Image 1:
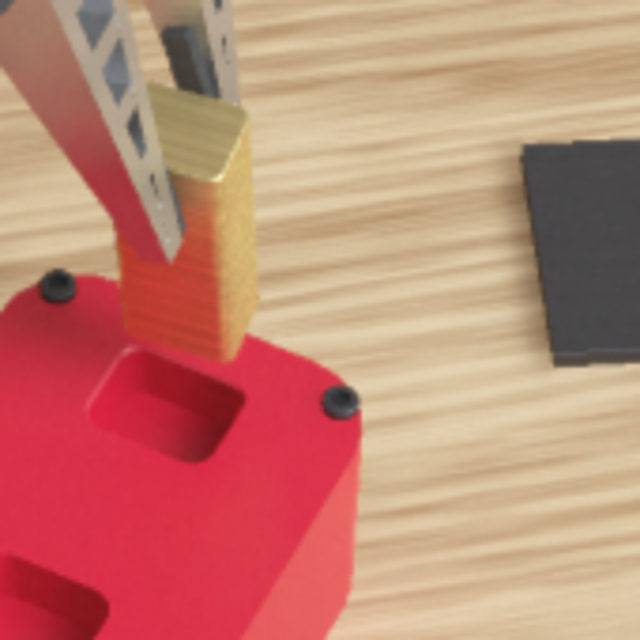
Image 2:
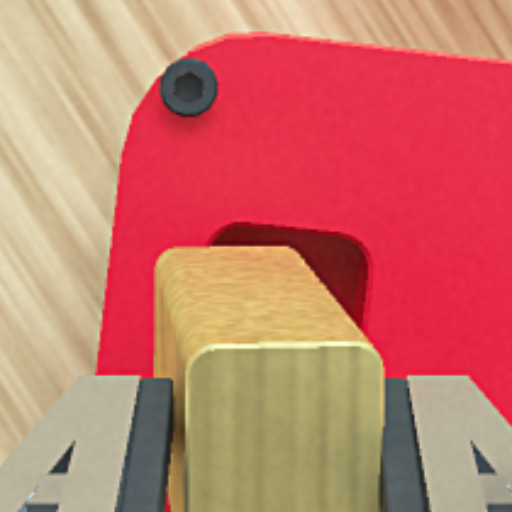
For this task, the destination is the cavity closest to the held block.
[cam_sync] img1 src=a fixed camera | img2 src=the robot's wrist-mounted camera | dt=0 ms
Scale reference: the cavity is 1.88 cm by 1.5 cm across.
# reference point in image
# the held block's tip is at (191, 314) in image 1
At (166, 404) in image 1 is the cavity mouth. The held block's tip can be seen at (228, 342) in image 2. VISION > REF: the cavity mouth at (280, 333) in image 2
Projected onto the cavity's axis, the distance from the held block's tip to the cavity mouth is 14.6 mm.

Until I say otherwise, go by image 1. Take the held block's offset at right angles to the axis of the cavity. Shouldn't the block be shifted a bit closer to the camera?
Yes
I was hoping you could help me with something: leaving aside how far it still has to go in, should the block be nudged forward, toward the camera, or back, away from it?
forward
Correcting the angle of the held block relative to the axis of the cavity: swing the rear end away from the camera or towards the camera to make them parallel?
Away
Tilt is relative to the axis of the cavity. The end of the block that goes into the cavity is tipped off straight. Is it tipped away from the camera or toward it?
away
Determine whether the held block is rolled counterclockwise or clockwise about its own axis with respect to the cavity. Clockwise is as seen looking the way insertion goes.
Counterclockwise
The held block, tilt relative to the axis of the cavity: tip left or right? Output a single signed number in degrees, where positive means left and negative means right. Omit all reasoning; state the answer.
-3
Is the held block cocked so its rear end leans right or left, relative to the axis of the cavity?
Left
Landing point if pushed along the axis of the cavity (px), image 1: (190, 382)
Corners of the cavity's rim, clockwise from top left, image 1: (131, 341), (250, 390), (201, 467), (81, 417)
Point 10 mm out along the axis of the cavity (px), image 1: (166, 357)
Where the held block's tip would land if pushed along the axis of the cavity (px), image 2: (228, 313)
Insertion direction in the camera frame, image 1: [-0.03, 0.52, 0.85]
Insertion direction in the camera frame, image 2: [-0.05, 0.01, 1.00]
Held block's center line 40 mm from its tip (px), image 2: (284, 471)
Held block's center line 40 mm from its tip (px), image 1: (177, 131)
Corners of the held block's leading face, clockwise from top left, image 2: (154, 247), (302, 245), (301, 436), (153, 440)
